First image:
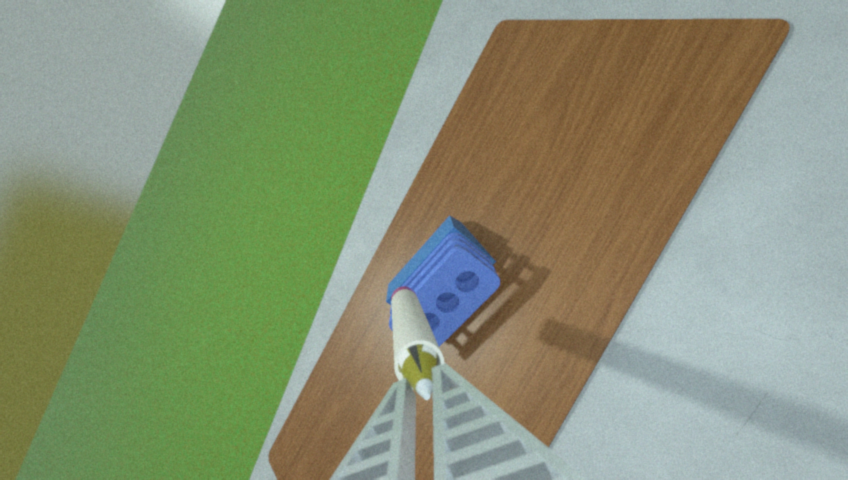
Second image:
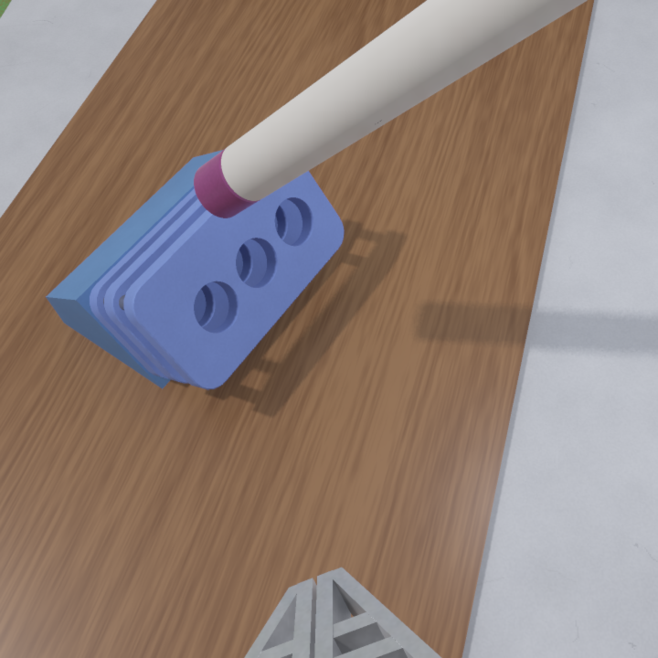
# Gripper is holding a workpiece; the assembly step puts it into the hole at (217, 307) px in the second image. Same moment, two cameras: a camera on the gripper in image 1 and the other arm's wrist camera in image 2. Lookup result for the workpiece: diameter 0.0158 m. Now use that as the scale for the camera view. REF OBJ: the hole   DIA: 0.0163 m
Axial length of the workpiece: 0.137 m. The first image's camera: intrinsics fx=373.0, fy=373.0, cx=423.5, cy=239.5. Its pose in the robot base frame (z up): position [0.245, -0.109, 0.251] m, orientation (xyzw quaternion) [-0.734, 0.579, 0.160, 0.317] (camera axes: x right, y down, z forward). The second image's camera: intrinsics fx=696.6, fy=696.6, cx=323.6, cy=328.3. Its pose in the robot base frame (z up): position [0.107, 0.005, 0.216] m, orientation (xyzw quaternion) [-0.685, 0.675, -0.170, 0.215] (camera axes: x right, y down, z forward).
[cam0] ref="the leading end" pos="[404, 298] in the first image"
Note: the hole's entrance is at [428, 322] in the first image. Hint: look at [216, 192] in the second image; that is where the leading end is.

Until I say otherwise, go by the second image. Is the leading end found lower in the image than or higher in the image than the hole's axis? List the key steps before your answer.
Leading end at [216, 192], hole at [217, 307]
Gap along the axis ≈ 21.0 mm
Pushed straight in, it lands at [180, 198]
Its miss has a component of 110.0 px up in the image
Scale that way ≈ 3.3 px/mm
Offset = 110.0 / 3.3 = 33.3 mm
Answer: Higher
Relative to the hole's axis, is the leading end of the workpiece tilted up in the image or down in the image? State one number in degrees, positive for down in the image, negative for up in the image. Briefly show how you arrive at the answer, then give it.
Leading end at [216, 192]
50 mm back along its center line: [343, 107]
If it were straight, that would be at [332, 173]
The difference has a component of 70.0 px up in the image
At about 4.62 px/mm, that's 70.0 / 4.62 = 15.2 mm
Its tail end leans asin(15.2 / 50) = 18° that way, so its leading end points down in the image
Answer: 18
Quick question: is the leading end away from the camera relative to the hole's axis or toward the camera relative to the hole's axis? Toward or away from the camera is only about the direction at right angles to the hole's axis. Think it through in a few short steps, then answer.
The second image: leading end at [216, 192], hole at [217, 307]
The first image: leading end at [404, 298], hole at [428, 322]
Let g be the gap along the axis, d the offset away from the second image's camera, and s the offset downward in the second image
s ≈ -33.3 mm
In the second image it looks -2.8 mm out along the axis: 0.5 g + 0.85 d + 0.13 s = -2.8
In the first image it looks -15.6 mm out along the axis: 0.54 g - 0.09 d + 0.84 s = -15.6
Solving: g = 21.1 mm, d = -10.6 mm
Answer: Toward
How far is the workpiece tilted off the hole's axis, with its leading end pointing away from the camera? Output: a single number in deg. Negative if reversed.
-7
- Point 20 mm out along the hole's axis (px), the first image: [429, 339]
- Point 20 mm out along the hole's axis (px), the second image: [252, 310]
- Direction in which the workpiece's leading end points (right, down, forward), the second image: [-0.68, 0.25, 0.69]
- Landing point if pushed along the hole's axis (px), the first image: [404, 283]
